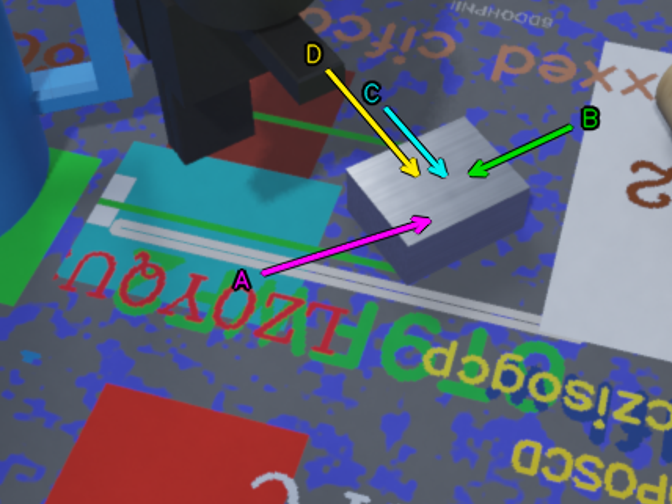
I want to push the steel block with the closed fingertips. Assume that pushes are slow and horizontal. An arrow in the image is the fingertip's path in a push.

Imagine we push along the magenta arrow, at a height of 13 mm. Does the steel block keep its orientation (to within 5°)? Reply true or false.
false
